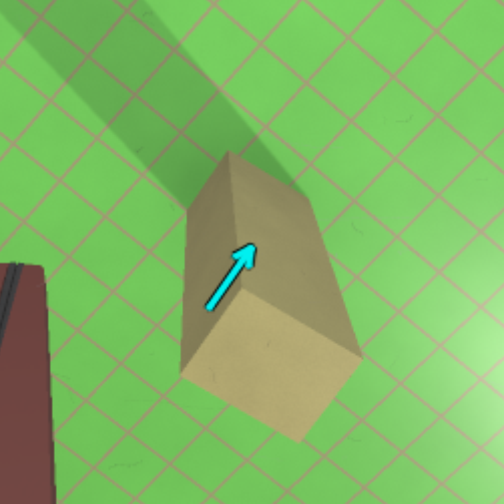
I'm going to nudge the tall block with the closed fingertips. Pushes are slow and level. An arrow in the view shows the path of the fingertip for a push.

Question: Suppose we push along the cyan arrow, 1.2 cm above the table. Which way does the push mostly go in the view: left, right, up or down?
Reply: up

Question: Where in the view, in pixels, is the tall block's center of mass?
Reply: (257, 269)

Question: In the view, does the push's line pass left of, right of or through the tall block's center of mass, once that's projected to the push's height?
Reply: Right of it

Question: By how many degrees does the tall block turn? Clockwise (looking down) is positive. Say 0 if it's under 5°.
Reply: -14
